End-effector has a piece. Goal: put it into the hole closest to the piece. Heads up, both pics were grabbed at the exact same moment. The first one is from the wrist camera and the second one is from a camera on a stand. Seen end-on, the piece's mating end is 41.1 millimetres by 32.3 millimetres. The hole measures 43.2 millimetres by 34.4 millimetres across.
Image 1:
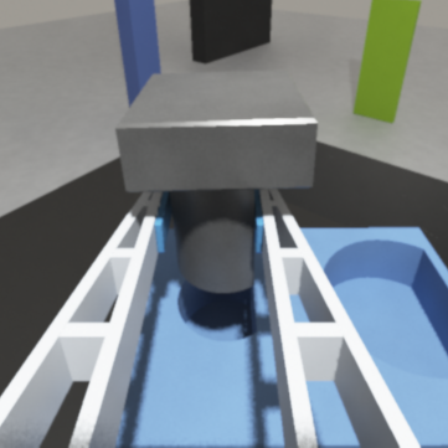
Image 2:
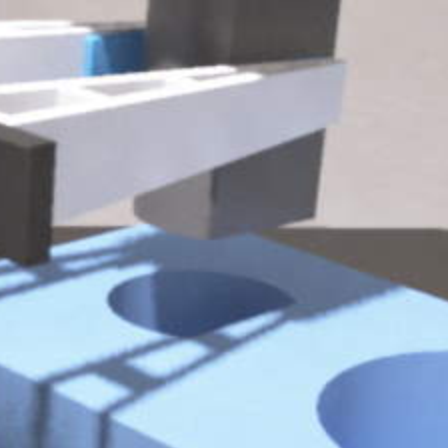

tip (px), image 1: (224, 256)
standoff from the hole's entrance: 18.9 mm
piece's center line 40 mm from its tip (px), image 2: (243, 30)
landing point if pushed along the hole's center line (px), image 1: (225, 286)
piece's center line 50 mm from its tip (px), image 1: (220, 154)
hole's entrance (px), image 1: (225, 297)
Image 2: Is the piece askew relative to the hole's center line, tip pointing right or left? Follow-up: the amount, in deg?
left, 1°
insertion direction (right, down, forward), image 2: [-0.05, 0.89, 0.46]
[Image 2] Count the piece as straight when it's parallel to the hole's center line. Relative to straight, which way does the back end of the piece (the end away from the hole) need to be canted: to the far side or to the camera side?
Camera side
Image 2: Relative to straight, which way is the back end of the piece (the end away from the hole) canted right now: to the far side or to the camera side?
Far side
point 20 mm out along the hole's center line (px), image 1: (225, 264)
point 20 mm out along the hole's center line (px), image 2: (209, 217)
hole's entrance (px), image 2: (203, 303)
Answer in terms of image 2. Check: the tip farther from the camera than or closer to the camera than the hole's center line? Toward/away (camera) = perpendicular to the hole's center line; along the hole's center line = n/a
farther
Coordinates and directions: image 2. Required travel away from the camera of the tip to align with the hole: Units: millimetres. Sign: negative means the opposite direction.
-4.5
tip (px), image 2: (225, 216)
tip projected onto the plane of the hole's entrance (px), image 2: (219, 297)
